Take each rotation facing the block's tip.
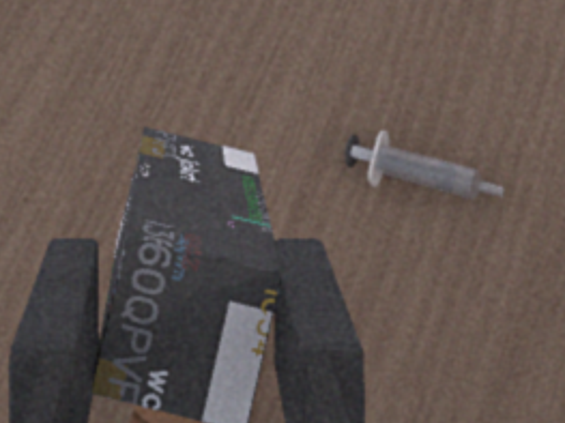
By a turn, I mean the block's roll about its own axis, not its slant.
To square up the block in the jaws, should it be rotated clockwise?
Yes
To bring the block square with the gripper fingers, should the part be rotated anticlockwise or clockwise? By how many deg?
Clockwise, 14°
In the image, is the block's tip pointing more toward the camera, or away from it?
Away
